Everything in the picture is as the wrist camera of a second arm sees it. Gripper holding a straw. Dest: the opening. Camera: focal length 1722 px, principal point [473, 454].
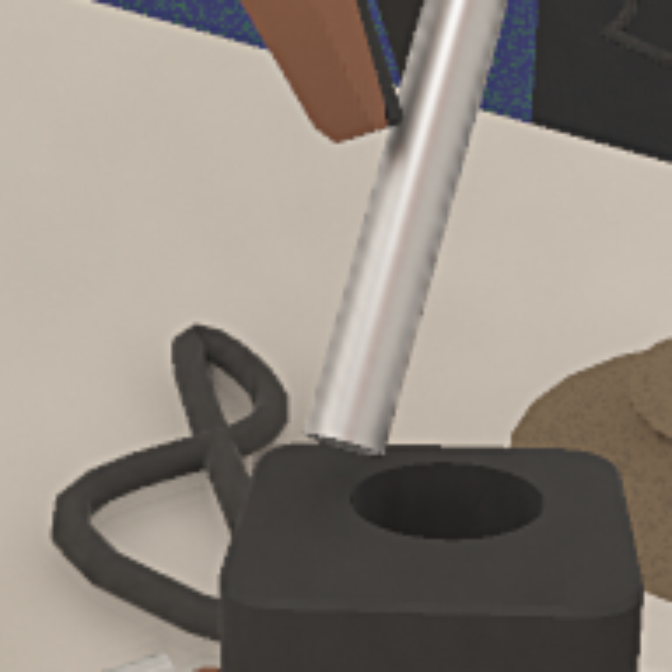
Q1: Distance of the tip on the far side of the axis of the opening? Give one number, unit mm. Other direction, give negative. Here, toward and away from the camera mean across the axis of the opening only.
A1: 0.5
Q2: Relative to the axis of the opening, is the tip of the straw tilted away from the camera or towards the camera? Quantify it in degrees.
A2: 28° towards
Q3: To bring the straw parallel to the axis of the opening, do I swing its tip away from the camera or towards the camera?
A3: away
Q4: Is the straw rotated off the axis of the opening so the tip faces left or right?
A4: left
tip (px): [343, 445]
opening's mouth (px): [447, 499]
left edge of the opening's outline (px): [350, 498]
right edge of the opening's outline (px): [544, 500]
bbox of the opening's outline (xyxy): [350, 462, 544, 539]
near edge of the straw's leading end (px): [347, 441]
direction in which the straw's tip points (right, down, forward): [-0.26, 0.96, -0.12]
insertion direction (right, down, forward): [-0.03, 0.93, 0.37]
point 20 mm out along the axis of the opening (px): [453, 265]
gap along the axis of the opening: 4.5 mm
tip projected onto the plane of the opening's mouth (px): [343, 495]
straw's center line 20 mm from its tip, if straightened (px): [343, 205]
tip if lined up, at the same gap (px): [448, 448]
